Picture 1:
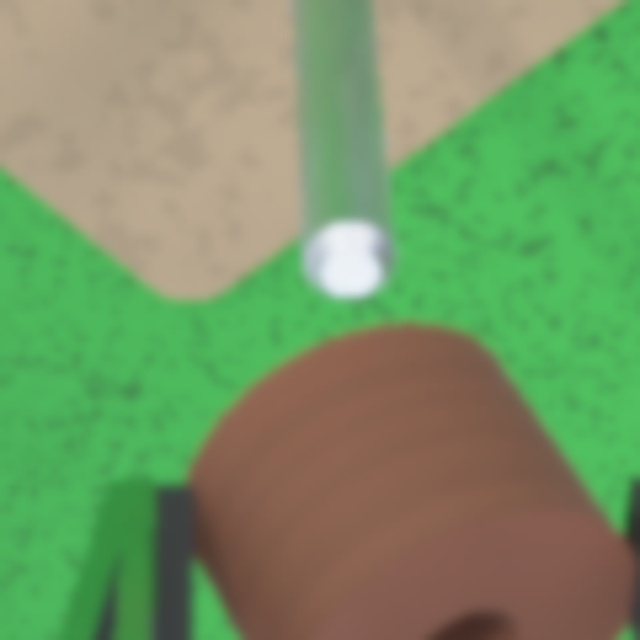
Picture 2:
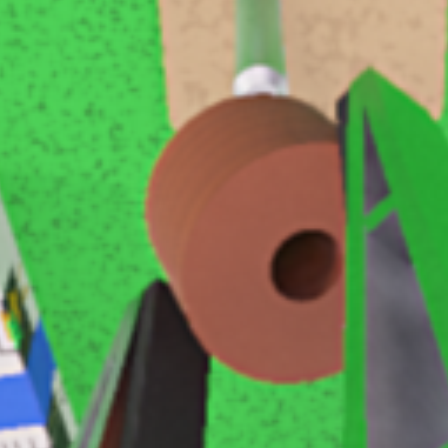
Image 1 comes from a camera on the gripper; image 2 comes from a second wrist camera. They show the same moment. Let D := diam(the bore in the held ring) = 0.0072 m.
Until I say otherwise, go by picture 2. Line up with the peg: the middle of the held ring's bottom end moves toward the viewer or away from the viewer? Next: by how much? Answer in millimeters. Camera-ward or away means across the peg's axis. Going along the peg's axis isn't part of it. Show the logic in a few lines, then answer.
Picture 2: leading end at x=253, y=198, peg at x=261, y=96
Picture 1: leading end at x=346, y=459, peg at x=350, y=272
Let g be the gap along the axis, d the offset away from picture 2's camera, and s the offset to the right in picture 2
s ≈ -1.2 mm
In picture 2 it looks 10.8 mm out along the axis: 0.53 g + 0.85 d + 0.01 s = 10.8
In picture 1 it looks -1.0 mm across the axis (right is positive): -0.8 d + 0.6 s = -1.0
Solving: g = 19.8 mm, d = 0.4 mm
Answer: Toward, 0.4 mm
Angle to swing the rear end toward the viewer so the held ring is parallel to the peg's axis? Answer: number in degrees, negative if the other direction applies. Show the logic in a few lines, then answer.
Leading end at x=253, y=198
10 mm back along its center line: x=282, y=234
If it were straight, that would be at x=254, y=260
The difference has a component of 20.2 px toward the viewer
At about 8.1 px/mm, that's 20.2 / 8.1 = 2.5 mm
Its rear end leans asin(2.5 / 10) = 14° that way, so its leading end points away from the viewer
Answer: -14
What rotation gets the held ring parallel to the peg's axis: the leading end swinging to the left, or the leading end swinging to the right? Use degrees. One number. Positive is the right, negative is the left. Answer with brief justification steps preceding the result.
Leading end at x=253, y=198
10 mm back along its center line: x=282, y=234
If it were straight, that would be at x=254, y=260
The difference has a component of 28.3 px to the right
At about 10.2 px/mm, that's 28.3 / 10.2 = 2.8 mm
Its rear end leans asin(2.8 / 10) = 16° that way, so its leading end points to the left
Answer: 16
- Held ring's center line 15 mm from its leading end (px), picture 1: x=447, y=623
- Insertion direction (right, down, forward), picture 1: [-0.01, -0.70, 0.72]
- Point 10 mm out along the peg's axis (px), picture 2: x=262, y=142
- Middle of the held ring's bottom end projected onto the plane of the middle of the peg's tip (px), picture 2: x=251, y=99
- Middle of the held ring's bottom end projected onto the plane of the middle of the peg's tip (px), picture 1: x=335, y=265
